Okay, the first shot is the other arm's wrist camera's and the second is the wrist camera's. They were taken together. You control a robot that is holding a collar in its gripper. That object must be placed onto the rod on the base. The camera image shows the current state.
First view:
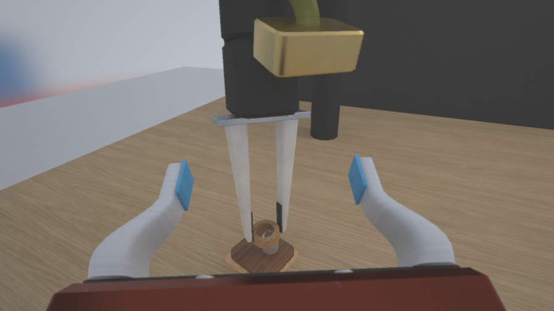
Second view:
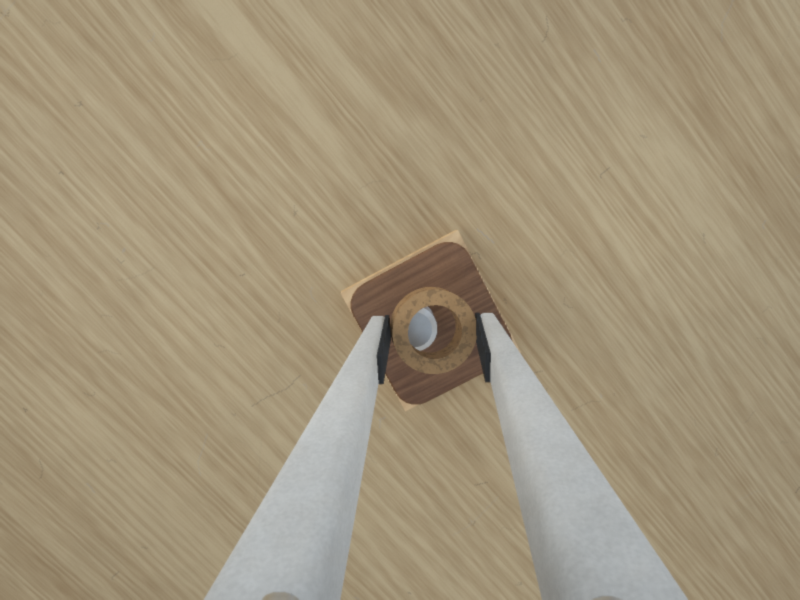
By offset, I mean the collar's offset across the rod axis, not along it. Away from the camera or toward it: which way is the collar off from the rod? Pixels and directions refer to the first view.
toward

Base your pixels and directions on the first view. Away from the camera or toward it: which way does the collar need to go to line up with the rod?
away

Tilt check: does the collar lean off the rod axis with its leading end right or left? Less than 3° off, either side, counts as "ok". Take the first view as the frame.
Right

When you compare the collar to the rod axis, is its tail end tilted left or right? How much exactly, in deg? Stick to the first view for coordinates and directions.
Left, 6°

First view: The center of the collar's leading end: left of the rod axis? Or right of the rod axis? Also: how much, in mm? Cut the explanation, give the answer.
Left, 4.7 mm
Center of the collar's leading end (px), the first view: (265, 236)
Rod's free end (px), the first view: (270, 235)
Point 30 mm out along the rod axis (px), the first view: (271, 214)
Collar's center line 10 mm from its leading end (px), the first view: (264, 230)
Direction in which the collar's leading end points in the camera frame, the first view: [0.07, 0.84, 0.54]
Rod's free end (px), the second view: (414, 329)
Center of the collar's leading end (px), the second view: (430, 327)
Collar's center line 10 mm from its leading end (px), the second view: (435, 332)
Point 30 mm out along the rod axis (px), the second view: (416, 347)
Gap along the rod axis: 2.3 mm
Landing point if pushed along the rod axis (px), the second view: (429, 326)
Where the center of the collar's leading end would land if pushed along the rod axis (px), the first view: (265, 238)

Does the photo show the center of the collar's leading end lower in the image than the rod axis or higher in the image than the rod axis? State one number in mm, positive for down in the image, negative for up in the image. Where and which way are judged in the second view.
-1.4

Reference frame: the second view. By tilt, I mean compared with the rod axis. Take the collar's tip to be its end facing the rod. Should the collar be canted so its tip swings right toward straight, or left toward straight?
Right

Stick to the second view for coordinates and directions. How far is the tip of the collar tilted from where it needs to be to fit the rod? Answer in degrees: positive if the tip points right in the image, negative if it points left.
-7°

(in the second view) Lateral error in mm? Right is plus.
5.7 mm
